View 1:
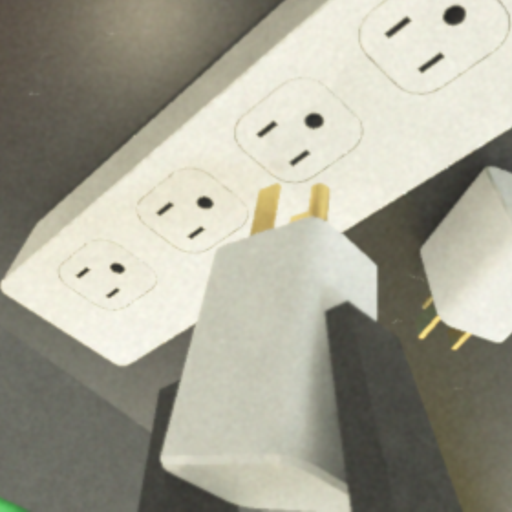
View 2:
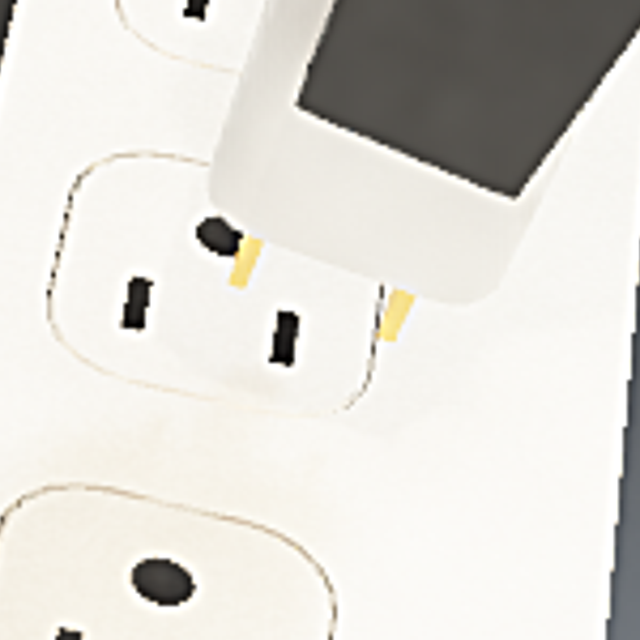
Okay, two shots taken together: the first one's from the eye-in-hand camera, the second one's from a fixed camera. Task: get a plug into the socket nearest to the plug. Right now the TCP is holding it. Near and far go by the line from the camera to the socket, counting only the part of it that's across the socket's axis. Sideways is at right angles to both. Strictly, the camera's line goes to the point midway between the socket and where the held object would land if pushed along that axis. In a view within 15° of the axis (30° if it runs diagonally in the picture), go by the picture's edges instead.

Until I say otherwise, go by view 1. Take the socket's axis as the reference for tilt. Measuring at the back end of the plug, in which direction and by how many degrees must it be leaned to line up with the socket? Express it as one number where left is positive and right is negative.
-7°
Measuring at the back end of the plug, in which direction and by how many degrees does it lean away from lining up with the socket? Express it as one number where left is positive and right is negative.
+7°
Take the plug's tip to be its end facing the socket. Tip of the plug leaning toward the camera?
Yes
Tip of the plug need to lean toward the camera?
No
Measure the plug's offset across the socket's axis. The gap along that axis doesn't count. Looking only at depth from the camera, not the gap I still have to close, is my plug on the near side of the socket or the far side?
It's on the far side.
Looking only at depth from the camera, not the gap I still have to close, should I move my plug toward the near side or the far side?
Toward the near side.
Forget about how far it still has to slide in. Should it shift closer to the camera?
Yes
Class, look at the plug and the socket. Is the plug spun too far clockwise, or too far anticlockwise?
clockwise
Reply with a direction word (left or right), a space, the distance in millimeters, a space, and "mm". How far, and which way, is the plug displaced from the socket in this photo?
right 0.9 mm
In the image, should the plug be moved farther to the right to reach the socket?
No
